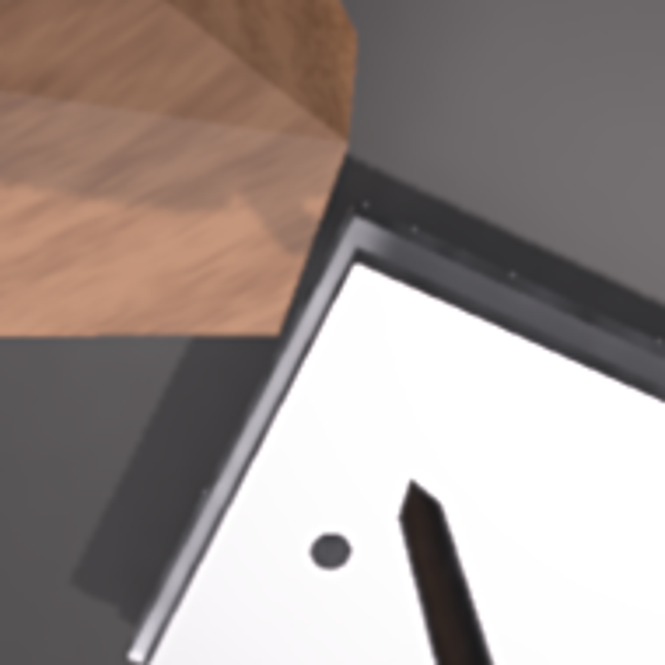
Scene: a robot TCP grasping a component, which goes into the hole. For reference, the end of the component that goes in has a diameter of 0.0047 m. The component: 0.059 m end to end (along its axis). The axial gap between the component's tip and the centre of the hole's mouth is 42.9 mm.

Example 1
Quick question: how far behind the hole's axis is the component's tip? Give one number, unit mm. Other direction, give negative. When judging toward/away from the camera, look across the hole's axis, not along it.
-30
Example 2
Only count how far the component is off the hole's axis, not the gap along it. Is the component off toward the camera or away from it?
toward
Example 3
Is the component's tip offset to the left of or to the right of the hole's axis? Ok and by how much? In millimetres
Right, 9 mm
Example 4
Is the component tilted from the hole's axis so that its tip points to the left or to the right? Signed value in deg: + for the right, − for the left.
-5.4
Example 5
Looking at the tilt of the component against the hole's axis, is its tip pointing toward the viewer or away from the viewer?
Toward
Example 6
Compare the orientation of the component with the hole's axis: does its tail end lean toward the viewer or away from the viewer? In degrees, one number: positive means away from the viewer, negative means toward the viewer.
2.0
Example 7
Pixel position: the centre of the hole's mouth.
(330, 551)
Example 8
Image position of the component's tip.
(411, 479)
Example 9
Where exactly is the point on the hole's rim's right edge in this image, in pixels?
(353, 550)
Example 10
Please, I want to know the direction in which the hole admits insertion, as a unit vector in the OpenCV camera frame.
[-0.10, -0.25, 0.96]
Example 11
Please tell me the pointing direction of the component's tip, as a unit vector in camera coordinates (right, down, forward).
[-0.19, -0.28, 0.94]
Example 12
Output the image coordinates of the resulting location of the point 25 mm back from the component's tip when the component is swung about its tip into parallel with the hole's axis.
(423, 619)
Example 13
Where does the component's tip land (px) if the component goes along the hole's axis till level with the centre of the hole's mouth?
(396, 320)
